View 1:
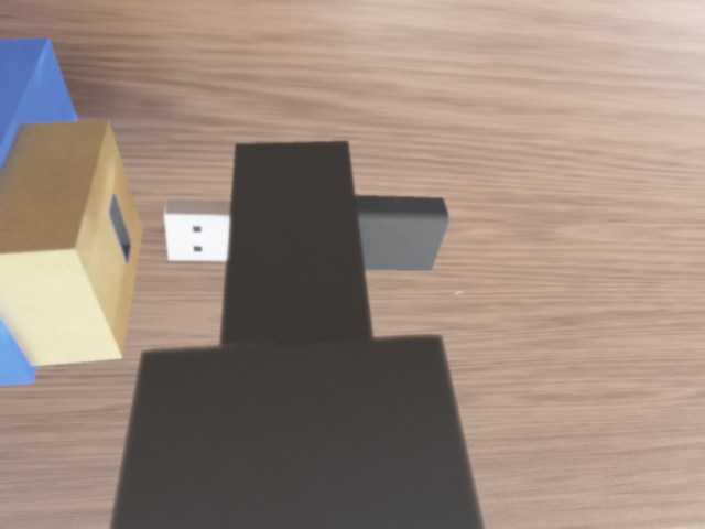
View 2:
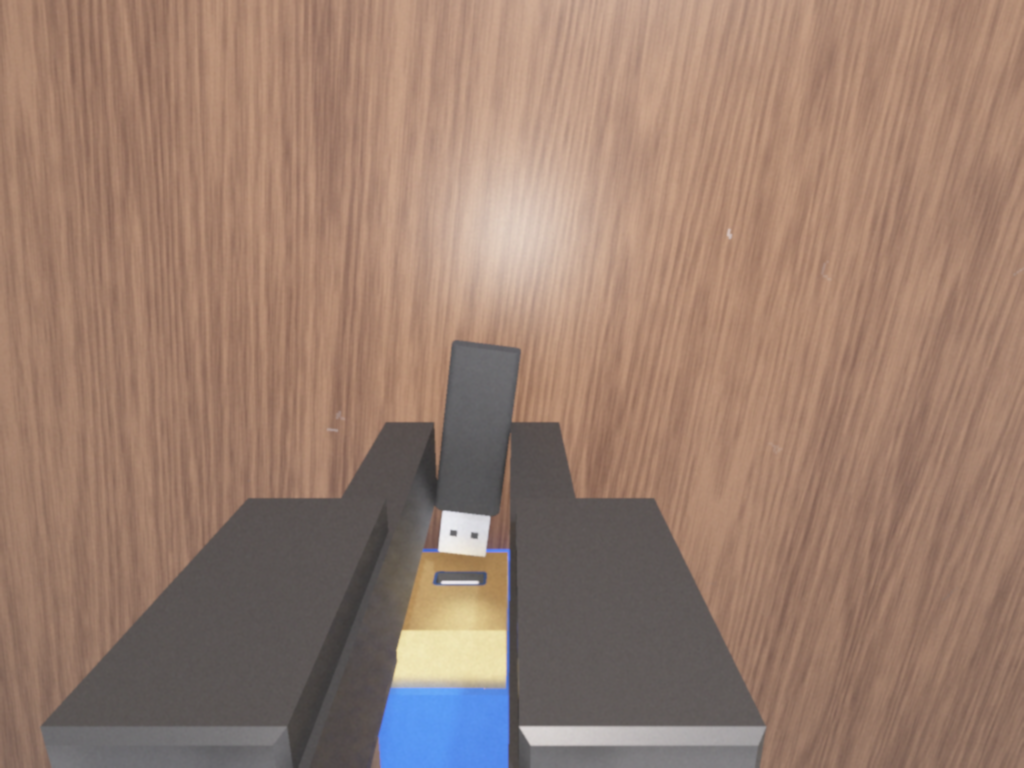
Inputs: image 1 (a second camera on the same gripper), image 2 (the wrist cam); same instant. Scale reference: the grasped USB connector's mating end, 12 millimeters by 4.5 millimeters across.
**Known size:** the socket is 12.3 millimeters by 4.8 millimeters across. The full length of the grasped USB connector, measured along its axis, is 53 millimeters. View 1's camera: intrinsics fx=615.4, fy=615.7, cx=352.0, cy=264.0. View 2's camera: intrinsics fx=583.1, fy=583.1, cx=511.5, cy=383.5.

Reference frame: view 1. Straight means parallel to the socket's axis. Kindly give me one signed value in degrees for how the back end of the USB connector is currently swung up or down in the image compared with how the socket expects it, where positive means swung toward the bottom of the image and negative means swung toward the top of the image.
+5°

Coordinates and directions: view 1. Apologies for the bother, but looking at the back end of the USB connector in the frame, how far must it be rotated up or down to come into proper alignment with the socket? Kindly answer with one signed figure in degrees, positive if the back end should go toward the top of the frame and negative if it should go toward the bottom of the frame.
+5°

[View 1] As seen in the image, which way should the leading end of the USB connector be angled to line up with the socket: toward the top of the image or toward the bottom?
bottom

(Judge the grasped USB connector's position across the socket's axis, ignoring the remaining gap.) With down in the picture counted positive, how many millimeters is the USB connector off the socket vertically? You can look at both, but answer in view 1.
0.7 mm

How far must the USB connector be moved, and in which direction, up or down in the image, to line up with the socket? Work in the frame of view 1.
0.7 mm up

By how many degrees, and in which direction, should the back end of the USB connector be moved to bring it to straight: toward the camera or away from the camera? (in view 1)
5°, toward the camera

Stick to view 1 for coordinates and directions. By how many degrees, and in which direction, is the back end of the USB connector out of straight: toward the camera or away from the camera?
5°, away from the camera
